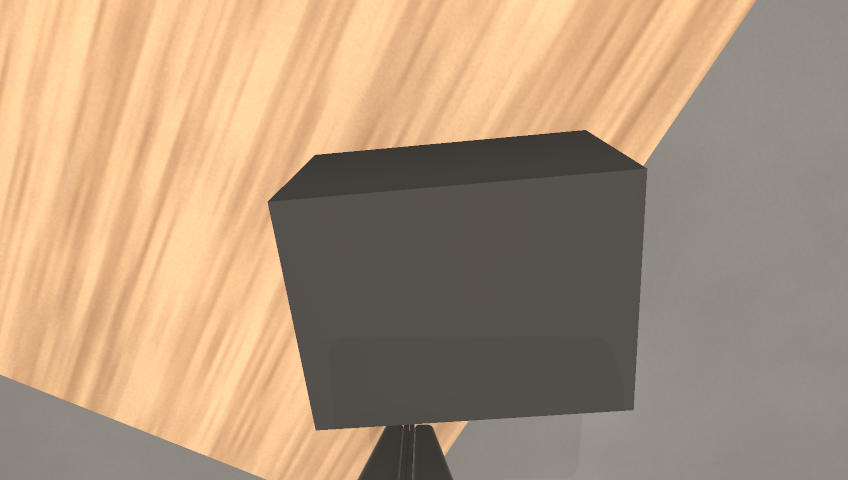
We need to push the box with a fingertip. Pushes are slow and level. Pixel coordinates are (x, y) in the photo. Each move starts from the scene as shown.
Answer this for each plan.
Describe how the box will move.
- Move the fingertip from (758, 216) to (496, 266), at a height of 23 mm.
It slides along with almost no turn.
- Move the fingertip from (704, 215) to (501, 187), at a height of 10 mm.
It slides, and turns counterclockwise by about 25° (seen from above).
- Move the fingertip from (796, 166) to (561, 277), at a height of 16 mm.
It slides, and turns clockwise by about 10° (seen from above).
